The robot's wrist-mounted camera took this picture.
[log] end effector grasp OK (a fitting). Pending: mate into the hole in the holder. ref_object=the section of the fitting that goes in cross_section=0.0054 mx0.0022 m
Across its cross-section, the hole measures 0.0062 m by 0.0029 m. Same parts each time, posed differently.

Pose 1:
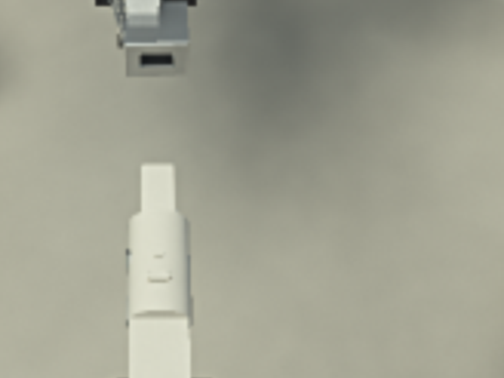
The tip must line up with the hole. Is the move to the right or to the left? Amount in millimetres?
0 mm
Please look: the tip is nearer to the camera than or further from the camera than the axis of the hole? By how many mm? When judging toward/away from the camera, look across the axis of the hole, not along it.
0 mm
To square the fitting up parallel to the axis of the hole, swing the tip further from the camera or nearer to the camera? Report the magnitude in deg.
0.0 degrees

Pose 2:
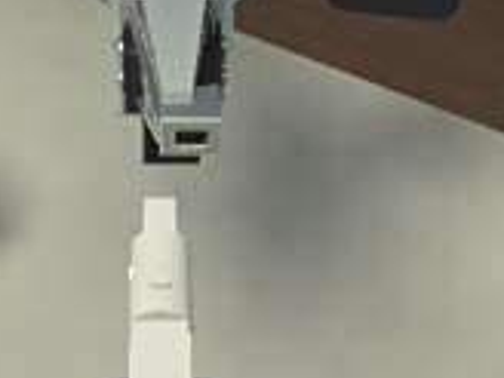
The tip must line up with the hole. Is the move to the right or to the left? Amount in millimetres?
Right, 6 mm
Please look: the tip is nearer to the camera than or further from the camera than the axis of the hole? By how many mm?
0 mm
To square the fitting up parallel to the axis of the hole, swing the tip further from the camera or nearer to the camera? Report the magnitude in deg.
0.0 degrees

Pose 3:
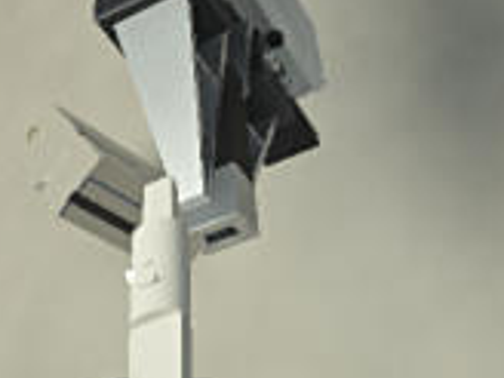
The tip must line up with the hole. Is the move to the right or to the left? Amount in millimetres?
Right, 10 mm
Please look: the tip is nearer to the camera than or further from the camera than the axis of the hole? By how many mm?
Nearer, 18 mm
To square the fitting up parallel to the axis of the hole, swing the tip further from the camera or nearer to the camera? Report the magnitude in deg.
Nearer, 4.5 degrees

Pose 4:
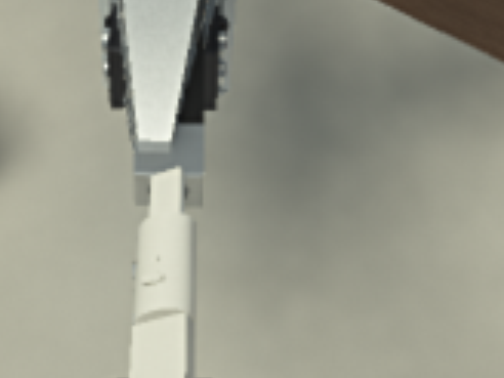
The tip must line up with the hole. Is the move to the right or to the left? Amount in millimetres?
0 mm
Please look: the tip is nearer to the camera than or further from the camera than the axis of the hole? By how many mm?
Nearer, 4 mm
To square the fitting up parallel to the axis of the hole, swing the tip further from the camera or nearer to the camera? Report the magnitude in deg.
Nearer, 0.2 degrees

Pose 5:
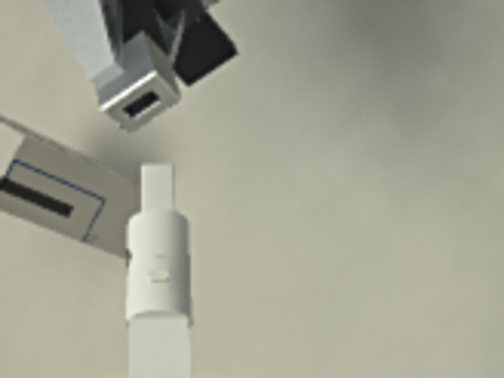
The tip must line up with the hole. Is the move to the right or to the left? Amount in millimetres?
0 mm
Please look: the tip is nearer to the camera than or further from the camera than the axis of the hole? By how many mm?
Further, 3 mm
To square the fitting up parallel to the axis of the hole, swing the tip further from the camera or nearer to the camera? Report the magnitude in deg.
Further, 3.5 degrees

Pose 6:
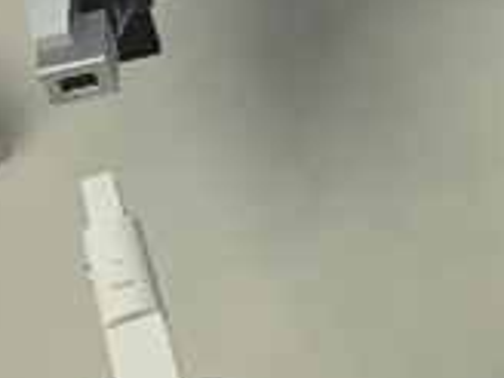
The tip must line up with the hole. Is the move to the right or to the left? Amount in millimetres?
Left, 3 mm
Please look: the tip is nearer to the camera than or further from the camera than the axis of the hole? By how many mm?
Further, 11 mm
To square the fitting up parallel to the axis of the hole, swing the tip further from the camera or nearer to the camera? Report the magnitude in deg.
Nearer, 2.4 degrees

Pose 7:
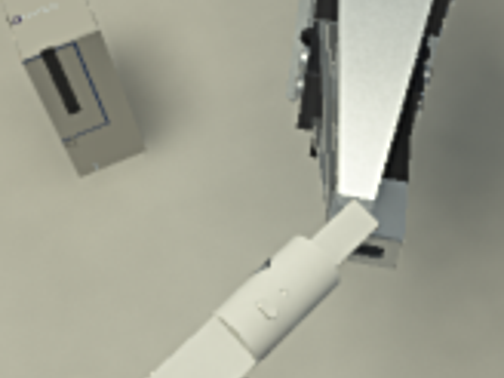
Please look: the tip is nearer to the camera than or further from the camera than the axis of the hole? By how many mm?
Nearer, 12 mm
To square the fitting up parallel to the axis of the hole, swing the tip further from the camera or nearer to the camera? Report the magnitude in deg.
Further, 1.0 degrees

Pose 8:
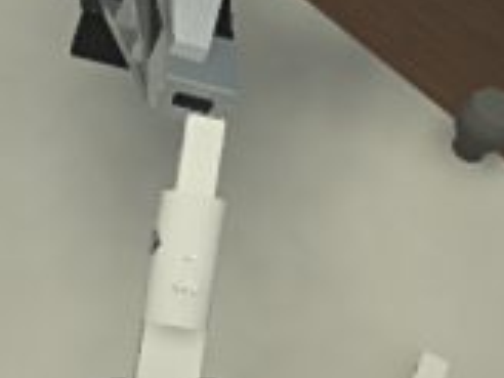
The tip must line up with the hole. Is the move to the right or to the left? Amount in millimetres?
Left, 2 mm
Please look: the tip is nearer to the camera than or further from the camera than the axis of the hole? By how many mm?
Nearer, 5 mm
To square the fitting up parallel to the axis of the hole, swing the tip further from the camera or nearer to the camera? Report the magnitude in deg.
Further, 31.2 degrees
